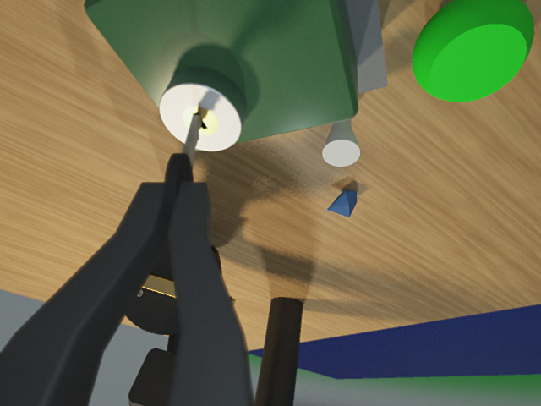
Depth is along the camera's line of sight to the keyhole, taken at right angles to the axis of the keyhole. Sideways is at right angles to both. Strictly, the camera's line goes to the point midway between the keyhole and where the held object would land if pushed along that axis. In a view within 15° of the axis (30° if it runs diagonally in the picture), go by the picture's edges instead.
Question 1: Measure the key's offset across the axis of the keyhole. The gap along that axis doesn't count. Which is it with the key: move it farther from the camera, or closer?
Move it farther from the camera, 1 mm.
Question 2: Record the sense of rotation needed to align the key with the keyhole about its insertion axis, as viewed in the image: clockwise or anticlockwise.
anticlockwise
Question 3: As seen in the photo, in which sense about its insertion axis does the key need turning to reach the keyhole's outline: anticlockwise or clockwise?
anticlockwise
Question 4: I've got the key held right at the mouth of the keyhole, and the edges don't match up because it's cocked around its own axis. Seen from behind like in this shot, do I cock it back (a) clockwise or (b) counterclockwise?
b
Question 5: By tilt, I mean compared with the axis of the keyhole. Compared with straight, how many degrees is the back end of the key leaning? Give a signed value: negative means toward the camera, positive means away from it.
-8°
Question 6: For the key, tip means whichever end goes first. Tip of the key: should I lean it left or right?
Right.
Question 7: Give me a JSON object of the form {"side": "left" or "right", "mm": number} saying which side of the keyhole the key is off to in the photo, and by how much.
{"side": "left", "mm": 1}
